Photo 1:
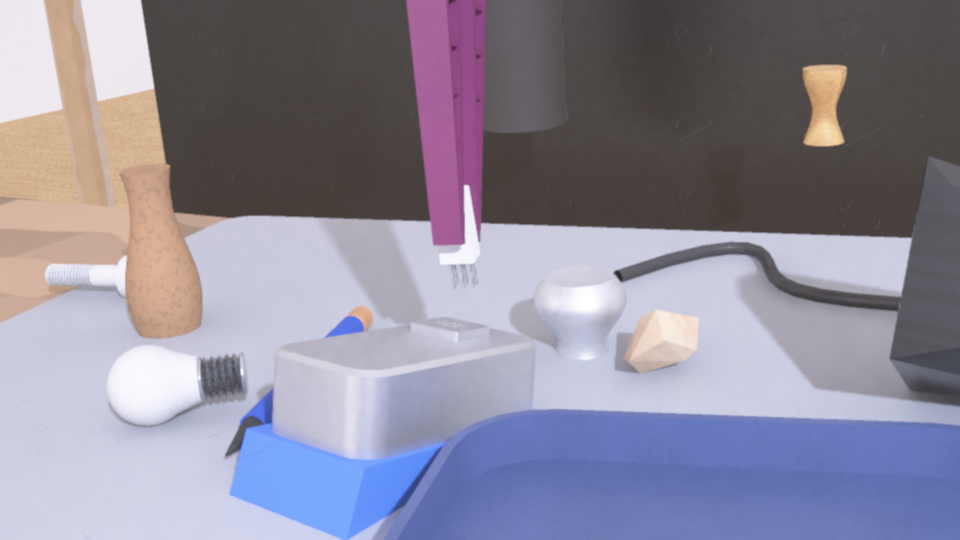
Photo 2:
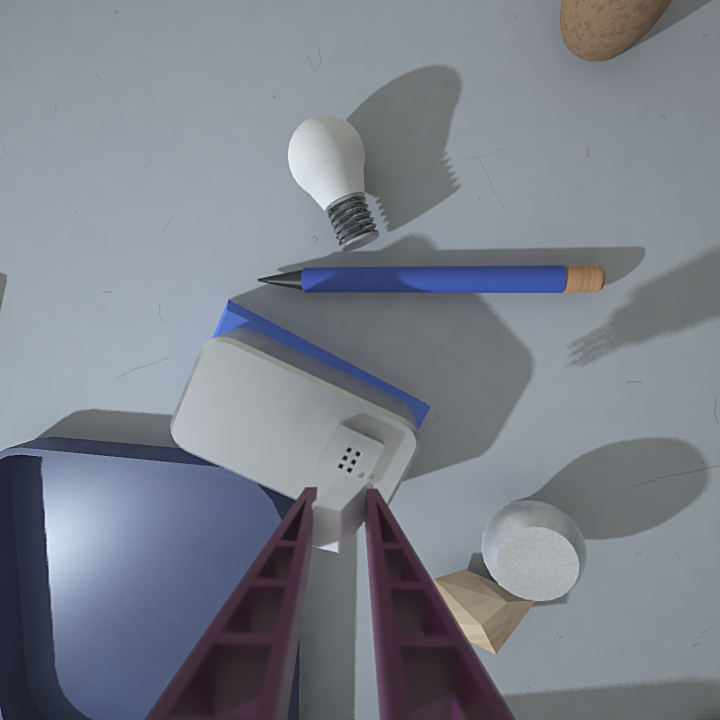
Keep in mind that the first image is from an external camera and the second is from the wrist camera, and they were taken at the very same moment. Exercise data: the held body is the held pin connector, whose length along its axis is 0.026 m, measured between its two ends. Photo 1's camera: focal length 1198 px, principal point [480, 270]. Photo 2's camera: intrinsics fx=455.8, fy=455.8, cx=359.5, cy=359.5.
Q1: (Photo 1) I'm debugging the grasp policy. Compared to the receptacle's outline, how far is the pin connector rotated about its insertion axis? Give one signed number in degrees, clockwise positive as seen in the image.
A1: -23°
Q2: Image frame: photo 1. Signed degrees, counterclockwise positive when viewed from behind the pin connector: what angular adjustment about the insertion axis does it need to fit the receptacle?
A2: -23
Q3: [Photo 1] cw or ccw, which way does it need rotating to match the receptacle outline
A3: cw
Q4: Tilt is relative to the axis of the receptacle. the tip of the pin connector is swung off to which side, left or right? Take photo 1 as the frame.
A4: right
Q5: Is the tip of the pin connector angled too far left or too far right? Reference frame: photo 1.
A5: Too far right
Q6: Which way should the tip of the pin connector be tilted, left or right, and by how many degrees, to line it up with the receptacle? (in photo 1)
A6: Left, 12 degrees
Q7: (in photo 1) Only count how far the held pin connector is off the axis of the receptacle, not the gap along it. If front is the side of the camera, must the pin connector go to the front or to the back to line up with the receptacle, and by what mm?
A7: To the front, 4.1 mm.
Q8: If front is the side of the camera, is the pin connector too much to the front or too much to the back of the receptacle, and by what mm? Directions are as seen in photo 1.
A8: Too much to the back, 4.1 mm.
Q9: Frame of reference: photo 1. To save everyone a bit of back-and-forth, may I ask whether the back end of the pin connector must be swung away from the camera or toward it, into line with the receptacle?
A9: Away
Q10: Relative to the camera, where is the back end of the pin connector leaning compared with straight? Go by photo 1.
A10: Toward the camera
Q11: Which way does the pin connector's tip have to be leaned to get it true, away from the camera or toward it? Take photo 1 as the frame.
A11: Toward
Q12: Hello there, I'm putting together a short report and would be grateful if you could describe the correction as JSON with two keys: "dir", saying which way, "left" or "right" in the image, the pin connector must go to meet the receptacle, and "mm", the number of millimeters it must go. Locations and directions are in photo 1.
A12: {"dir": "left", "mm": 3.3}
